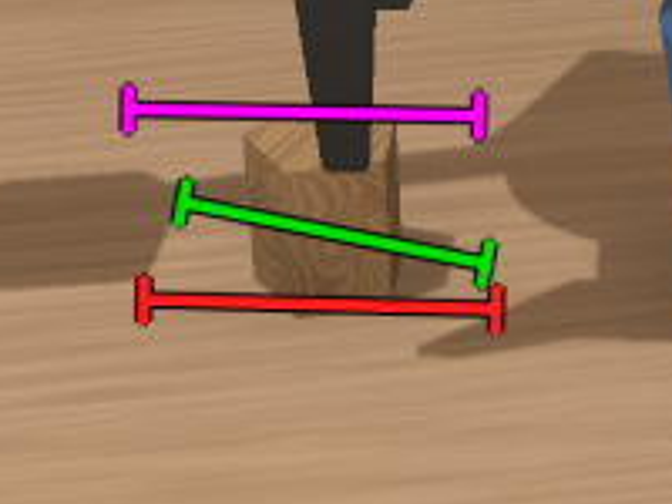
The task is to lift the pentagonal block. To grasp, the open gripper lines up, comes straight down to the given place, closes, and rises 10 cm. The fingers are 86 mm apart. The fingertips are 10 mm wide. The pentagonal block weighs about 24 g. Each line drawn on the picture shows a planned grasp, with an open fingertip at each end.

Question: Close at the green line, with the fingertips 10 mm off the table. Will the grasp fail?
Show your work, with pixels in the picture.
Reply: Open fingertips: (182, 202) and (485, 263)
Way in: clear.
The fingers overlap it by 30 mm from their tips.
Width at the pads: 34 mm
Once gripped, the pads press on it about 20° from head-on.
Weight: about 24 g
Center of mass: (328, 209), 5 mm horizontally from the middle of where it's gripped
The pads can hold that.
Answer: No
